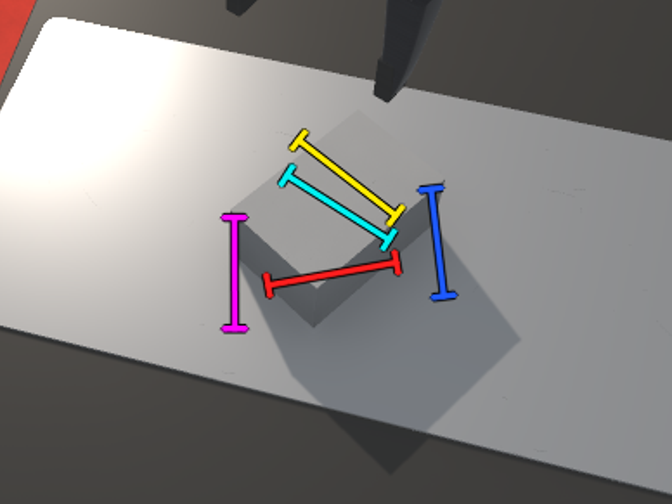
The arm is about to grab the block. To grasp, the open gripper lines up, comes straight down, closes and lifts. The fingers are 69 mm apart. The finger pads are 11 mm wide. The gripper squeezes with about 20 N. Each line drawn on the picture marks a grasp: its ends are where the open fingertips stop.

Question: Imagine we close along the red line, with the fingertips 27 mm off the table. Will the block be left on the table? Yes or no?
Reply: Yes
